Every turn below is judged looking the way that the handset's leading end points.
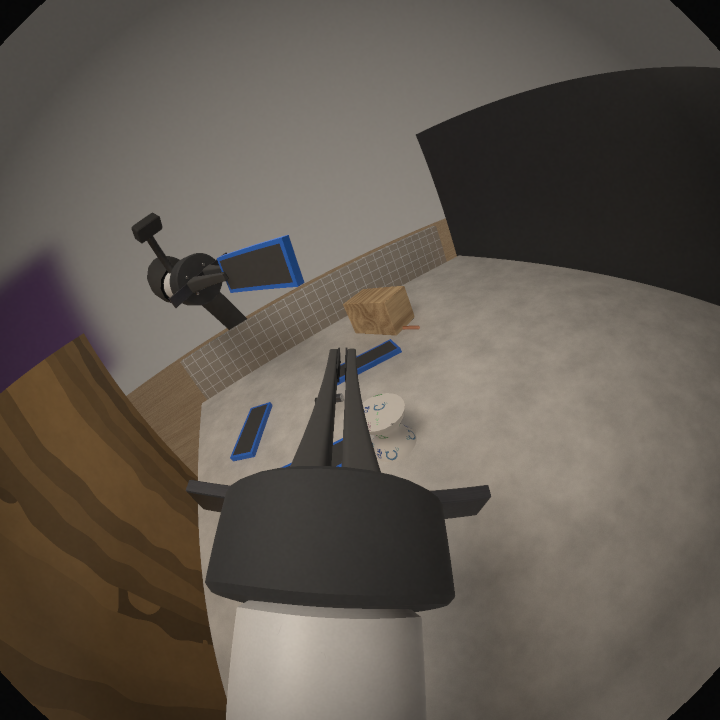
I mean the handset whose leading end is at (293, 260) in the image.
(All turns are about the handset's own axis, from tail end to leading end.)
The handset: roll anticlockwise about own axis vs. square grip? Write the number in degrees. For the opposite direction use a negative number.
11
